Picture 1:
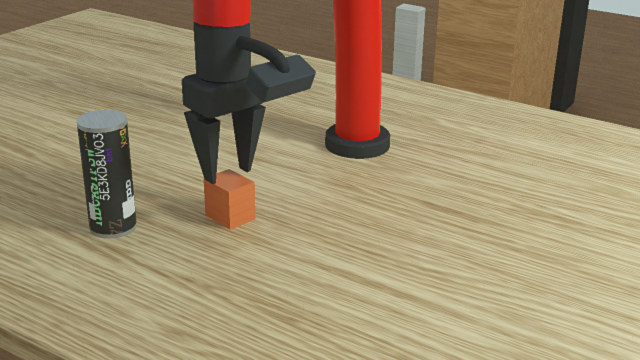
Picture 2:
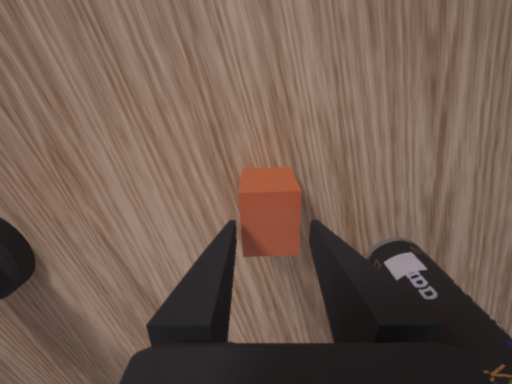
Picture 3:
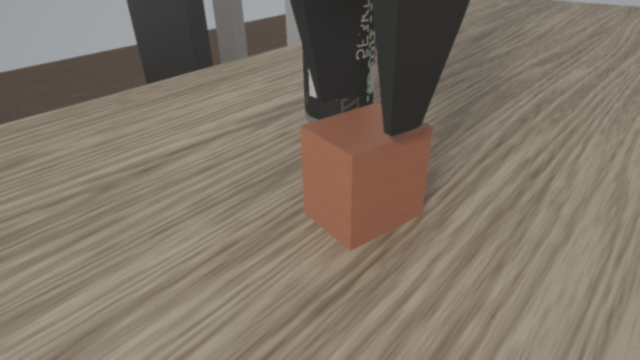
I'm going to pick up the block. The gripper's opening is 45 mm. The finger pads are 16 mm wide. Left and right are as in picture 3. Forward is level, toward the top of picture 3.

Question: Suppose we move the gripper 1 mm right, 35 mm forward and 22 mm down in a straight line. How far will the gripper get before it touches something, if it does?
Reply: About 10 mm
